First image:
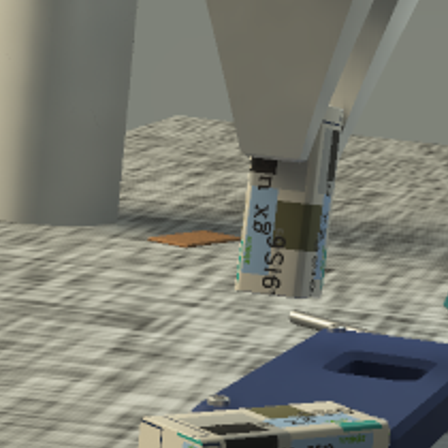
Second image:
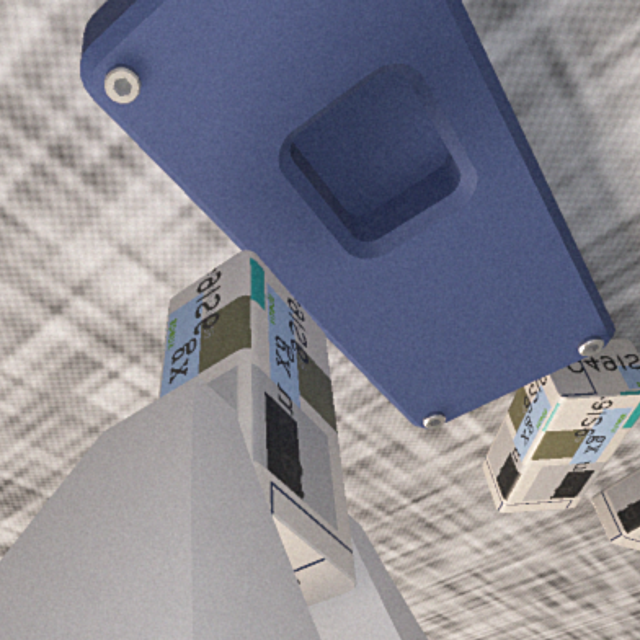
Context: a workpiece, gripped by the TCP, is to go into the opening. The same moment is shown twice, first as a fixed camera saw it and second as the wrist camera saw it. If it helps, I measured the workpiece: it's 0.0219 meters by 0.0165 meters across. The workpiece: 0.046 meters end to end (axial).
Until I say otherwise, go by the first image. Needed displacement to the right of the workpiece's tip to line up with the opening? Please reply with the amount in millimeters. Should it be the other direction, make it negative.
26

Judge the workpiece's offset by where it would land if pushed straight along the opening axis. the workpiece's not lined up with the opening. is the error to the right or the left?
to the left

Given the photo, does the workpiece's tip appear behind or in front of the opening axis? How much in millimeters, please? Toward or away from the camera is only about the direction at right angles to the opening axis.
Behind, 7 mm

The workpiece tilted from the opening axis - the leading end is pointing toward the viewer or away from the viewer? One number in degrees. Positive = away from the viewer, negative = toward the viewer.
-7

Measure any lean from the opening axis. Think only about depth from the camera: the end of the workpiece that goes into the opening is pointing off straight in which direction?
Toward the camera

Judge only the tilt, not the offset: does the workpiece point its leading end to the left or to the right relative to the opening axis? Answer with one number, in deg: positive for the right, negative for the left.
-2

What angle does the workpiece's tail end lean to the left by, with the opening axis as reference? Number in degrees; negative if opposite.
-2
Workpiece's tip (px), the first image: [278, 294]
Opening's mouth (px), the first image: [380, 365]
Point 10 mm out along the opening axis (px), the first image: [384, 324]
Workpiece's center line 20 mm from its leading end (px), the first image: [288, 211]
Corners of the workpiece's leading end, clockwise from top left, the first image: [232, 290], [258, 289], [322, 297], [299, 298]
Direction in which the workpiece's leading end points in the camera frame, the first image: [-0.12, 0.99, -0.06]
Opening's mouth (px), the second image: [380, 172]
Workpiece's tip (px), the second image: [249, 320]
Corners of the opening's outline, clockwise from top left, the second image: [282, 153], [399, 67], [471, 190], [365, 256]
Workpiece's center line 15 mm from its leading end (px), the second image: [249, 385]
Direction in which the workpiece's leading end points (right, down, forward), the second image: [0.00, -0.73, 0.68]
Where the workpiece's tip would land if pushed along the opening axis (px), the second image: [241, 264]
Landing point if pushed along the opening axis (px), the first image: [273, 350]
